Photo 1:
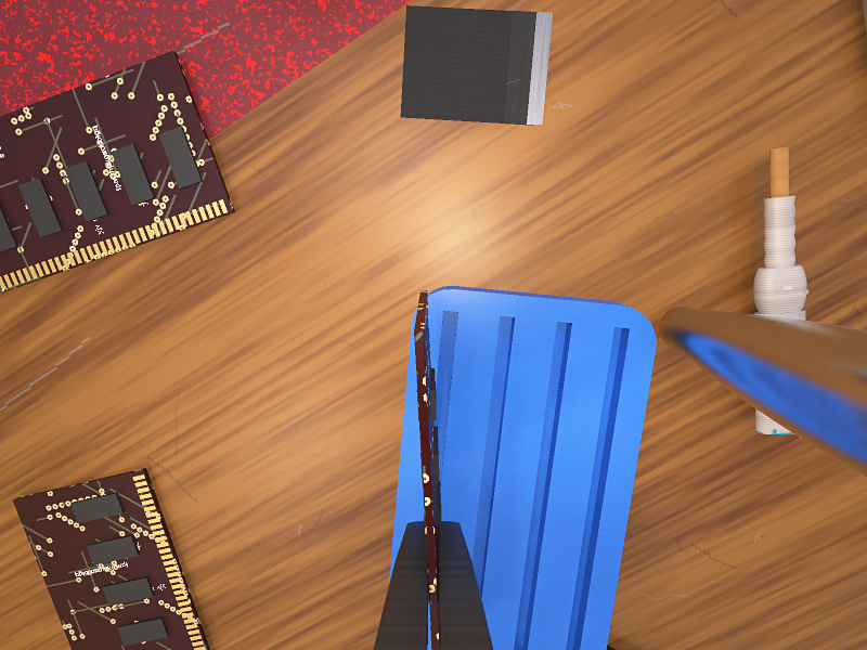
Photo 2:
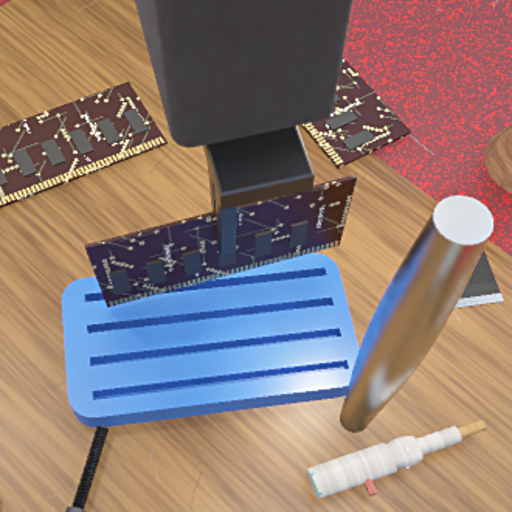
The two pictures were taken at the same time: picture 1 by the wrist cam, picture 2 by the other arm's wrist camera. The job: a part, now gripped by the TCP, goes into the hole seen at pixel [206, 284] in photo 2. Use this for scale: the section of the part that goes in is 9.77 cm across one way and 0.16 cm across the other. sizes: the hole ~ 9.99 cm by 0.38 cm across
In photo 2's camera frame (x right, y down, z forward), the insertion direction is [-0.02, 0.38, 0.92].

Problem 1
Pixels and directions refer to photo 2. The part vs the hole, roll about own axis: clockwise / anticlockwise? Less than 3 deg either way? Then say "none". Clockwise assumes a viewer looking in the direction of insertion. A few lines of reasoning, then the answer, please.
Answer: Across its leading end, its midline runs from (113, 304) to (333, 245)
Matched to the hole, that would run from (110, 290) to (337, 259)
So it's rolled about 8° anticlockwise
=> Anticlockwise
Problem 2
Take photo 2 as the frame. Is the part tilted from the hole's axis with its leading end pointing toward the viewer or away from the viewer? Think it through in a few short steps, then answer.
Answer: Leading end at (224, 274)
10 mm back along its center line: (224, 261)
If it were straight, that would be at (225, 260)
The difference has a component of 1.3 px toward the viewer
At about 2.15 px/mm, that's 1.3 / 2.15 = 0.6 mm
Its rear end leans asin(0.6 / 10) = 3° that way, so its leading end points away from the viewer
=> Away
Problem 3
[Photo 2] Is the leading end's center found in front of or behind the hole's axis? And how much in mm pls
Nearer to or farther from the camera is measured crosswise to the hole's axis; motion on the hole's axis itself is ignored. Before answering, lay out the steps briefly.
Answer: Photo 2: leading end at (224, 274), hole at (206, 284)
Photo 1: leading end at (433, 477), hole at (432, 493)
Let g be the gap along the axis, d the offset away from photo 2's camera, and s the offset to the right in photo 2
s ≈ 7.0 mm
In photo 2 it looks 4.0 mm out along the axis: 0.55 g + 0.84 d - 0.02 s = 4.0
In photo 1 it looks -0.3 mm across the axis (right is positive): -0.99 d + 0.17 s = -0.3
Solving: g = 5.2 mm, d = 1.5 mm
=> Behind, 1.5 mm
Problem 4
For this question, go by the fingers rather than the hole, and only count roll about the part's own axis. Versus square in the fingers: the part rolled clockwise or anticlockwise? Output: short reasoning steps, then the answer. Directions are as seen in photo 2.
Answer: Across its leading end, its midline runs from (113, 304) to (333, 245)
Square in the fingers, that would run from (112, 299) to (334, 250)
So it's rolled about 3° anticlockwise
=> Anticlockwise
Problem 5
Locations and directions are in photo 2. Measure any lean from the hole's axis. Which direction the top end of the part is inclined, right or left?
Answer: It is inclined to the left.
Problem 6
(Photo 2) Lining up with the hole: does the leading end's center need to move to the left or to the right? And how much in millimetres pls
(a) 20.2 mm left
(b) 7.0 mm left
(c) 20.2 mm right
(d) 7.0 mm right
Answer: b
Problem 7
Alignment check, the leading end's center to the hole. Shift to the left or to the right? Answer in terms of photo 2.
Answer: Left
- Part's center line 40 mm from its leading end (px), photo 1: (433, 585)
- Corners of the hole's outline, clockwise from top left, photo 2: (85, 294), (323, 267), (325, 275), (86, 302)
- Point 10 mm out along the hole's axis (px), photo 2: (207, 270)
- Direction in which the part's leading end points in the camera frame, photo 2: [0.02, 0.33, 0.94]
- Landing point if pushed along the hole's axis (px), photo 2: (224, 282)
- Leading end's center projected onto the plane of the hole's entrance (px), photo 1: (434, 468)
